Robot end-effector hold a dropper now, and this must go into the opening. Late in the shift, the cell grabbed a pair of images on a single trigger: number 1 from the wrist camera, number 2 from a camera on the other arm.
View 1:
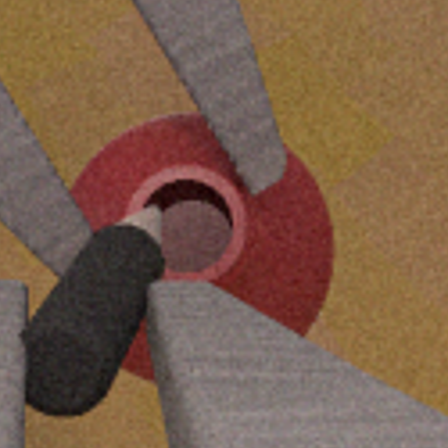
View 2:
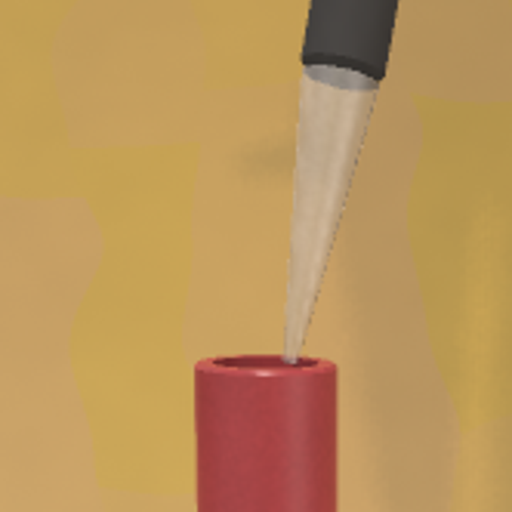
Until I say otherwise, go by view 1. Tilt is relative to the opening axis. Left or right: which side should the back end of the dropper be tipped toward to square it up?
Right
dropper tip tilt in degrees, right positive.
4
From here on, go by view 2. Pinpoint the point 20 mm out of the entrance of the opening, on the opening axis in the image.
[264, 152]
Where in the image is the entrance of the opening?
[266, 362]
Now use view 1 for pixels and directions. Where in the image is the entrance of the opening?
[185, 226]
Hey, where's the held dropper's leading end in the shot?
[153, 212]
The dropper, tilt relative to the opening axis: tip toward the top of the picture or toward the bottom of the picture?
up
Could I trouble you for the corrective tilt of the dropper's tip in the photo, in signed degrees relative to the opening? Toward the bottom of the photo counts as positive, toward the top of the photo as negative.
+15°
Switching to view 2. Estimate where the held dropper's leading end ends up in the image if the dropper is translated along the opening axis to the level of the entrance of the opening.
[289, 366]
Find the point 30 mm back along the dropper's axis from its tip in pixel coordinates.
[345, 53]
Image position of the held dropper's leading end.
[289, 363]
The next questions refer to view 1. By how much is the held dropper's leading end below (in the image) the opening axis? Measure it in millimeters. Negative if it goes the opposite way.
-1.6
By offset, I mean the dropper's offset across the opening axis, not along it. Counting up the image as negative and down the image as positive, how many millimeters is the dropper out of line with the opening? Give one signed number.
-1.6 mm
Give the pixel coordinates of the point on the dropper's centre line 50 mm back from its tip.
[91, 316]
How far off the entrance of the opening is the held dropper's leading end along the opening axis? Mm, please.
0.3 mm
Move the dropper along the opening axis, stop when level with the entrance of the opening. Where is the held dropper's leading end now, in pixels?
[153, 212]
